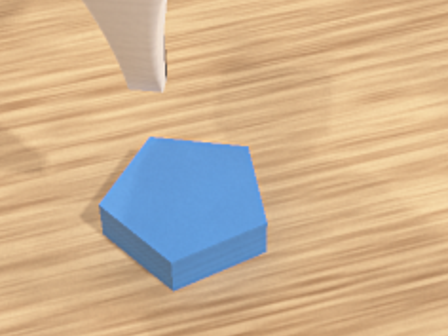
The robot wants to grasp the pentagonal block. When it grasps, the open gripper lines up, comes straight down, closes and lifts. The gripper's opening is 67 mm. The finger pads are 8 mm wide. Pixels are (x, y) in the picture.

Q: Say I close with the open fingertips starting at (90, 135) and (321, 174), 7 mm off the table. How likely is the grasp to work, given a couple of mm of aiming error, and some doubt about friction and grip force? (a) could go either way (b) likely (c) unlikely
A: a
